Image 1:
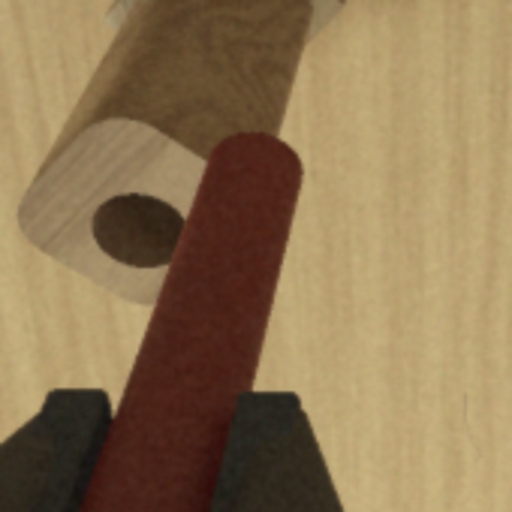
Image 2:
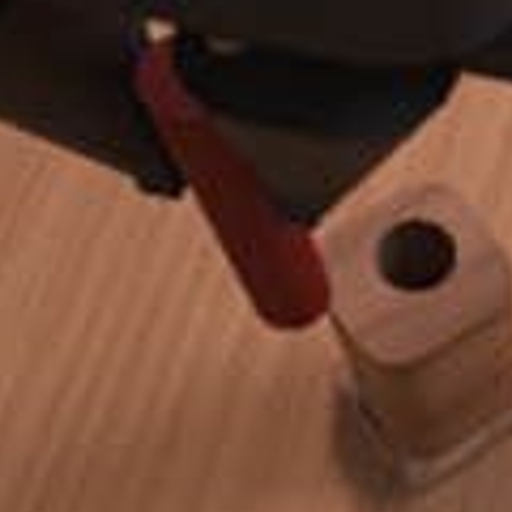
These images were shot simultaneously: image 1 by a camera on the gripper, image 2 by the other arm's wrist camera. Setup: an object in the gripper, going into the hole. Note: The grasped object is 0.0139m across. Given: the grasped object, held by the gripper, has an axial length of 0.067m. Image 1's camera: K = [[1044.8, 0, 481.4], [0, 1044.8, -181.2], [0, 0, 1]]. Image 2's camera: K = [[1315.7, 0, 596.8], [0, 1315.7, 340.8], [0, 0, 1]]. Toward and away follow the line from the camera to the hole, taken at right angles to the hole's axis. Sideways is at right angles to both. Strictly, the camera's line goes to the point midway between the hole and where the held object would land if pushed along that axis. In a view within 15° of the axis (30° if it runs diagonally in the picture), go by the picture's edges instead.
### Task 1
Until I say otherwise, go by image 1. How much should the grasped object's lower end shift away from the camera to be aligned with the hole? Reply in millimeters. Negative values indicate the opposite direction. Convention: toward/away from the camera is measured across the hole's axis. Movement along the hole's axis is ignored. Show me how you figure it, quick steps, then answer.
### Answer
Image 1: tip at x=255, y=170, hole at x=140, y=231
Image 2: tip at x=292, y=295, hole at x=415, y=254
Let g be the gap along the axis, d the offset away from image 1's camera, and s the offset to the right in image 1
s ≈ 12.9 mm
In image 1 it looks -12.4 mm out along the axis: 0.73 g + 0.68 d - 0.03 s = -12.4
In image 2 it looks -22.4 mm across the axis (right is positive): 0.74 d - 0.67 s = -22.4
Solving: g = 0.9 mm, d = -18.6 mm
Final answer: 18.6
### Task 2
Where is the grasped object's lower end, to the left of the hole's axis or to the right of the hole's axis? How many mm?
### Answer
Right, 12.9 mm
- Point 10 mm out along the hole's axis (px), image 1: x=118, y=284
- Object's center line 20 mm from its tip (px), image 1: x=222, y=279
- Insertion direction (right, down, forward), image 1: [0.01, -0.39, 0.92]
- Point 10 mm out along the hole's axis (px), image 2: x=409, y=228
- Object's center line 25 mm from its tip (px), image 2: x=261, y=227
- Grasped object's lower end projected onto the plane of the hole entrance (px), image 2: x=293, y=297
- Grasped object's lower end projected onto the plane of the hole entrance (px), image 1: x=257, y=165
